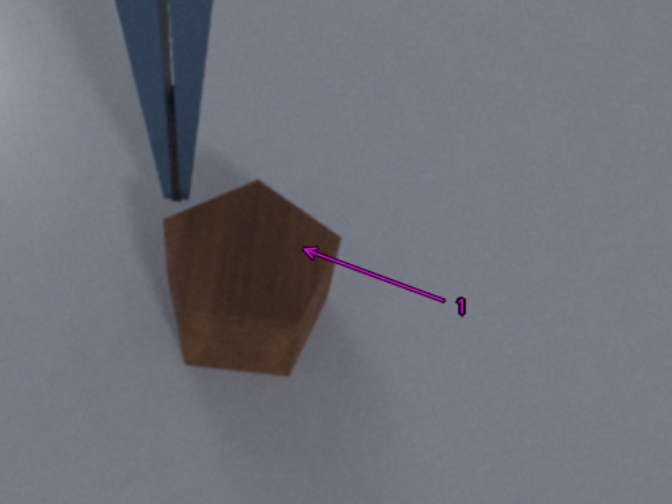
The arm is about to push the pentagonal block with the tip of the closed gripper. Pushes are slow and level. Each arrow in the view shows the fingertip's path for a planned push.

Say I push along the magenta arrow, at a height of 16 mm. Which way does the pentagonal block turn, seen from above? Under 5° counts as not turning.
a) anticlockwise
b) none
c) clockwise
a
